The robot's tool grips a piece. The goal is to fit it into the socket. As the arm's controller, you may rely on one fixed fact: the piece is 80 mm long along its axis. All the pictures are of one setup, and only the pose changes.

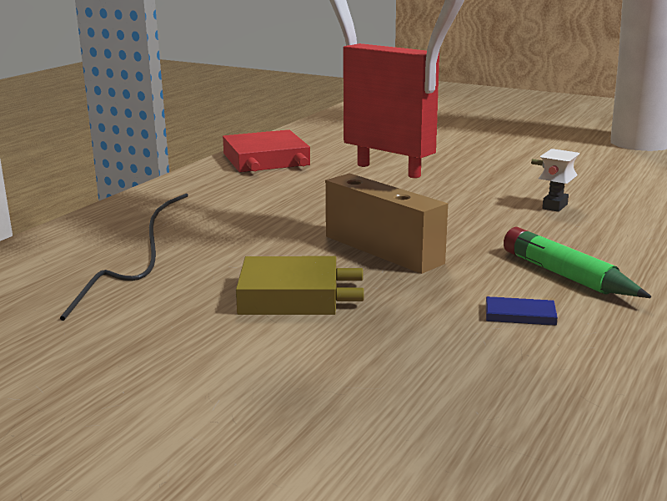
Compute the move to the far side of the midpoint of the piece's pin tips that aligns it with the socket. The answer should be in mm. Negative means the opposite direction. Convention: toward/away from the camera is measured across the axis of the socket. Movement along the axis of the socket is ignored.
-17.9
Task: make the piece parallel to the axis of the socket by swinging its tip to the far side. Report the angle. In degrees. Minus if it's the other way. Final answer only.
1.0
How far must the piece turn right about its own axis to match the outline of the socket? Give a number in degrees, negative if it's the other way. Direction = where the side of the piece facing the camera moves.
-5.8
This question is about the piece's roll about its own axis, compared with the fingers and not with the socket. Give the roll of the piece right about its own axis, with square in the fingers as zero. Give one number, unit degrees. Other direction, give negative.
6.4
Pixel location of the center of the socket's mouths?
(377, 189)

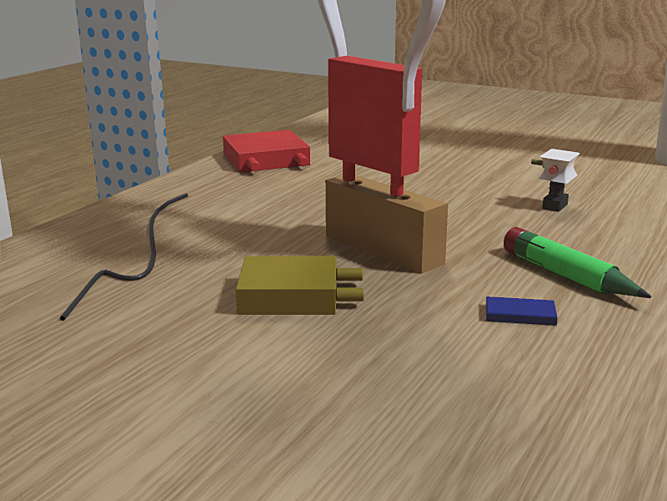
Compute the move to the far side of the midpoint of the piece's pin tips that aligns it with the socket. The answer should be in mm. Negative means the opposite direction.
0.6
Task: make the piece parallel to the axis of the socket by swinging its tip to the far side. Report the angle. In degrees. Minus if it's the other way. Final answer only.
0.0
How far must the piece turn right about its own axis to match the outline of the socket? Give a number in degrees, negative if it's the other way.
-1.0
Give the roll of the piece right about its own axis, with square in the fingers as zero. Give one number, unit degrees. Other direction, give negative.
10.4
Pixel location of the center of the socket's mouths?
(377, 189)

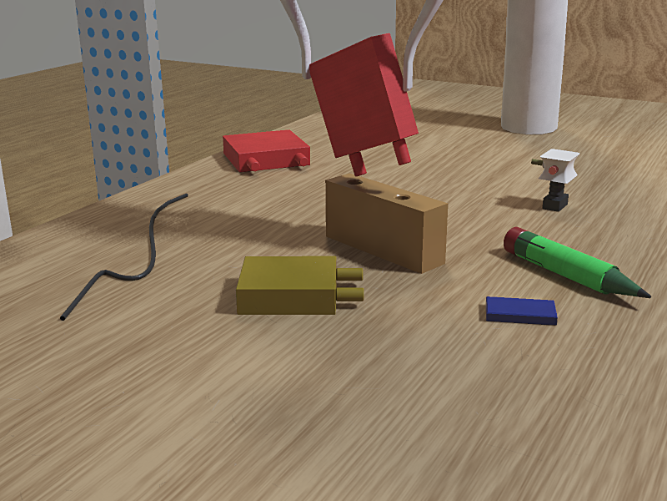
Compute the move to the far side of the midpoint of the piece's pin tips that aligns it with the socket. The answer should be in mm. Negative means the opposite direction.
-3.9
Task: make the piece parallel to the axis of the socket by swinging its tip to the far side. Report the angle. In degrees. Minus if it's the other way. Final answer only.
14.8
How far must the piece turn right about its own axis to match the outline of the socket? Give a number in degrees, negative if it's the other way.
0.0
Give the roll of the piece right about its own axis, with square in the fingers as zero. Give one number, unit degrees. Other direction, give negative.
-15.1
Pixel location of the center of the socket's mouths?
(377, 189)

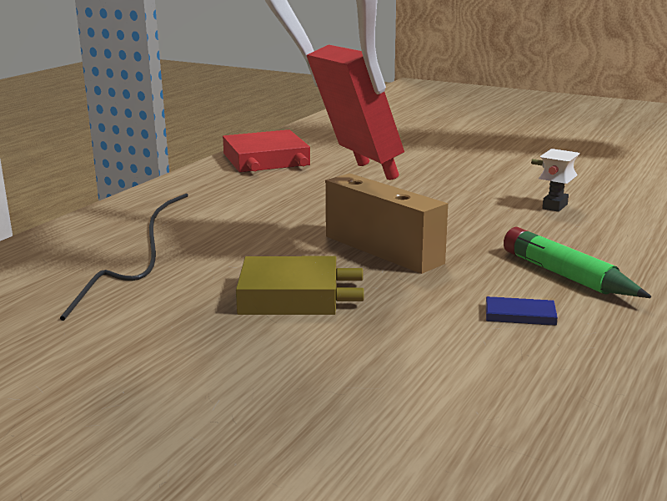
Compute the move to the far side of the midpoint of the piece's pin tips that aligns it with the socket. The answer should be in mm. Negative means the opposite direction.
0.1
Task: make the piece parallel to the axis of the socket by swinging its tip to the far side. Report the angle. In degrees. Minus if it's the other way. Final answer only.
-5.4
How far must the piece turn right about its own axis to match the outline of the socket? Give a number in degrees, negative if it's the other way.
19.3
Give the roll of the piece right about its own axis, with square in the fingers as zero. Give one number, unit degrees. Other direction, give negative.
-8.8
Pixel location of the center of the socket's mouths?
(377, 189)

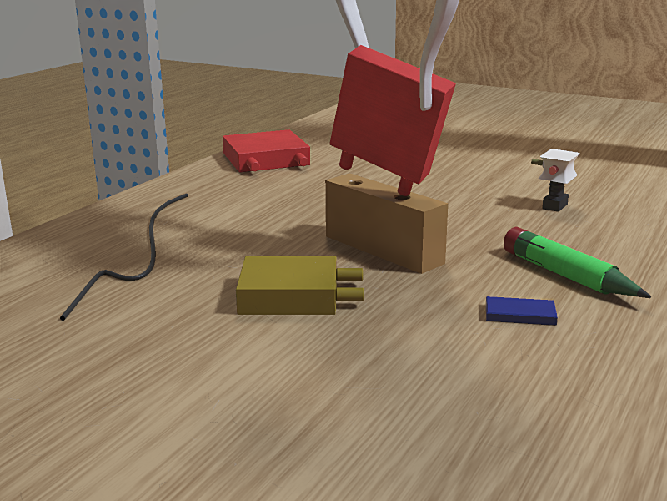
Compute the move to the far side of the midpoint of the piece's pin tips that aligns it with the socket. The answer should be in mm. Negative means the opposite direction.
2.3
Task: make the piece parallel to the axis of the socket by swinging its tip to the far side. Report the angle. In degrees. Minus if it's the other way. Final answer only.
-16.0
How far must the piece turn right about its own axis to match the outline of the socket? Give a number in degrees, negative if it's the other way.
-19.7
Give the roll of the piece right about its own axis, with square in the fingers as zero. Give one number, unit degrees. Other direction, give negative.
27.1
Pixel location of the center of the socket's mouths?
(377, 189)

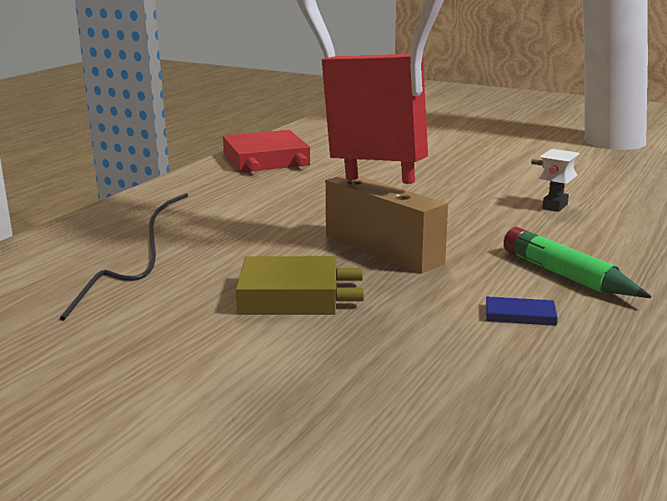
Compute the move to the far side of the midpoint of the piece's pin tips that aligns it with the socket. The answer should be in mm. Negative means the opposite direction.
-5.0
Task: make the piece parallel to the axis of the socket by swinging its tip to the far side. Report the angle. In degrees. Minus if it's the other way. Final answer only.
4.1
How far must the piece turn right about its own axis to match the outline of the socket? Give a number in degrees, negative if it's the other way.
-14.2
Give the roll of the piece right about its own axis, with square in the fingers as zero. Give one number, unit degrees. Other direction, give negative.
10.3
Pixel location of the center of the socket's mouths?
(377, 189)

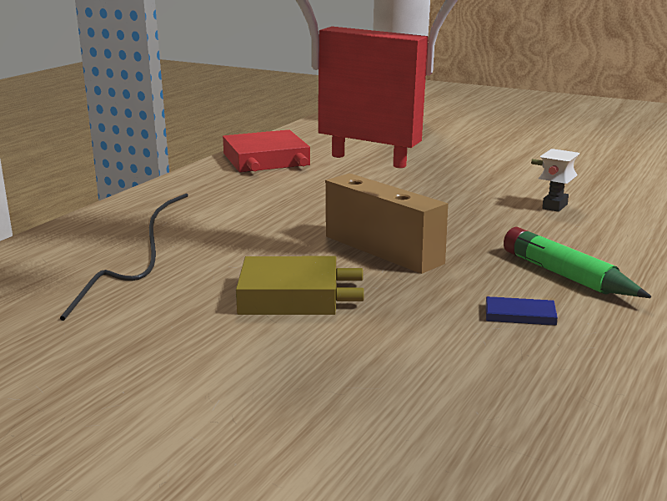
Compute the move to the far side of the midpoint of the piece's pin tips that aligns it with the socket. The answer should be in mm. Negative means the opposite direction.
7.1
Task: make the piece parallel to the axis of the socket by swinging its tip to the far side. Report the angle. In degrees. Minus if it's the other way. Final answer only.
-1.6
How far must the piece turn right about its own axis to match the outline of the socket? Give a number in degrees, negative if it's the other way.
-20.3
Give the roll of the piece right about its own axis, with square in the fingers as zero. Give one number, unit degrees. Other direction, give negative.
-18.3
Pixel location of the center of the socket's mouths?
(377, 189)

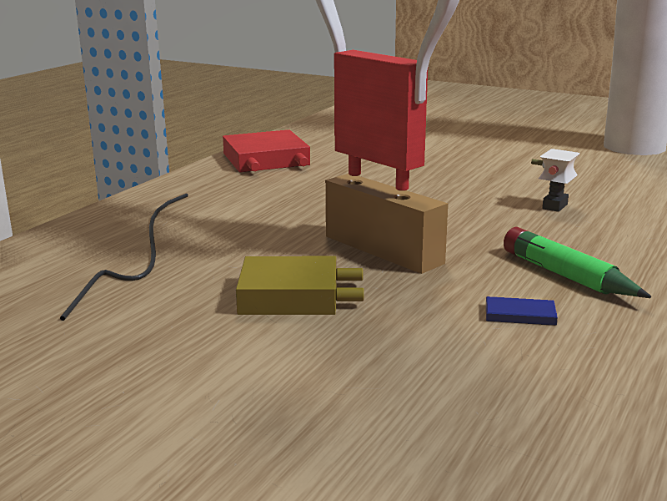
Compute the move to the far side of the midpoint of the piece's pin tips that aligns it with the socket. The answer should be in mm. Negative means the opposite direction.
0.0
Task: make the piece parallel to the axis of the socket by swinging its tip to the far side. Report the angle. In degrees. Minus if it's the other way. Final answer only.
0.0
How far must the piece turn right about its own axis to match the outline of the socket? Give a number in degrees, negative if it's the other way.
0.0
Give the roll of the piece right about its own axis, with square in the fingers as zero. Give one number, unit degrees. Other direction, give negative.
0.0
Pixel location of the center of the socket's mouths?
(377, 189)
